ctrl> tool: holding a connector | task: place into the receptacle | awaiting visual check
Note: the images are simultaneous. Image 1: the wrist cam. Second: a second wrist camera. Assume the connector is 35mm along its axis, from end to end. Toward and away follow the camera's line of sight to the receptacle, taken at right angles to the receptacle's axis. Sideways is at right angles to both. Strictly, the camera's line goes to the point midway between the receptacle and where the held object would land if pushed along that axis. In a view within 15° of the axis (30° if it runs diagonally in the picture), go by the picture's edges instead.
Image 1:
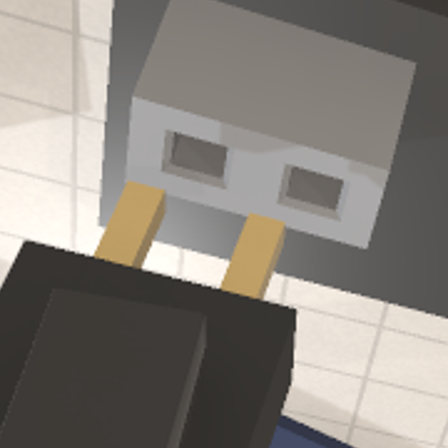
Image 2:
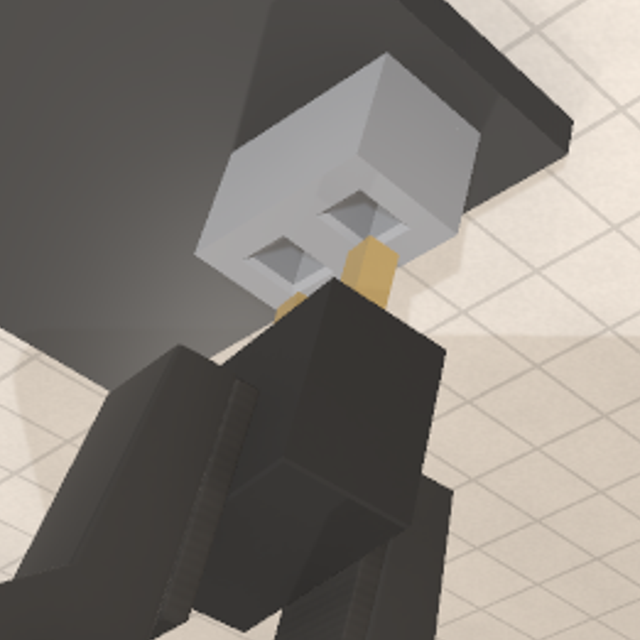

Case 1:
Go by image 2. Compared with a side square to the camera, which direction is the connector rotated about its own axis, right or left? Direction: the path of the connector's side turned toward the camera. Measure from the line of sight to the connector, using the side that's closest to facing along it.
Right
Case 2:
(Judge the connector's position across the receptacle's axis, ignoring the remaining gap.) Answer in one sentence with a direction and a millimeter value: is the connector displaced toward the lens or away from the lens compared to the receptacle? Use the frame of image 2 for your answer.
It is displaced 2.6 mm toward the lens.
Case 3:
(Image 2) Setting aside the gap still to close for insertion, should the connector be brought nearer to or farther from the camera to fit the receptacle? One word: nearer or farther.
farther
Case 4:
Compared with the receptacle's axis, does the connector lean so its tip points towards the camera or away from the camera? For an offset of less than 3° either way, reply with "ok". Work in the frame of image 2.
Away
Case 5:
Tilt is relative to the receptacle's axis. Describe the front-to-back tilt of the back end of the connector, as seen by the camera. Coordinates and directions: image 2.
Leaning toward the camera
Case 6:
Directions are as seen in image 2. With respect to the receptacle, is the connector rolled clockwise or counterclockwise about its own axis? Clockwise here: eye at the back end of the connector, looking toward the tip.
Counterclockwise
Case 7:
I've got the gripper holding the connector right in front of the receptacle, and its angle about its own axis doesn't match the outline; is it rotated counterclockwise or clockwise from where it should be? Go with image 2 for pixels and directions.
It's rotated 5° counterclockwise from where it should be.
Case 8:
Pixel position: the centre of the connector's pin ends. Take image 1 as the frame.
(207, 212)
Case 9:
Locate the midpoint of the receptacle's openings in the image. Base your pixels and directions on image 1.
(255, 176)
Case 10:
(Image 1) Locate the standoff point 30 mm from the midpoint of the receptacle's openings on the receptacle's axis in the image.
(181, 410)
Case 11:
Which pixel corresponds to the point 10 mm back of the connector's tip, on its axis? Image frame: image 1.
(175, 288)
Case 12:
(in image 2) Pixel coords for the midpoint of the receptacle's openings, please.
(325, 244)
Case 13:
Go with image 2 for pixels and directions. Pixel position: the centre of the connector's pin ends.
(337, 281)
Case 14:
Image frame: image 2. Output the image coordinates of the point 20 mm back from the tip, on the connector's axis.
(298, 424)
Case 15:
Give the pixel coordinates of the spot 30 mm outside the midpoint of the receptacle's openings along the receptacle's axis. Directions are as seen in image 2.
(258, 467)
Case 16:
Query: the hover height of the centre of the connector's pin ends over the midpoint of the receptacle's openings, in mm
6.8
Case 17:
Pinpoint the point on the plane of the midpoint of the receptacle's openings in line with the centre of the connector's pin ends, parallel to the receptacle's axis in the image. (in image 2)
(351, 235)
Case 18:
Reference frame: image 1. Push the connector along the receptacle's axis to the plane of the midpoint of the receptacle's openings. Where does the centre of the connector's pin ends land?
(223, 163)
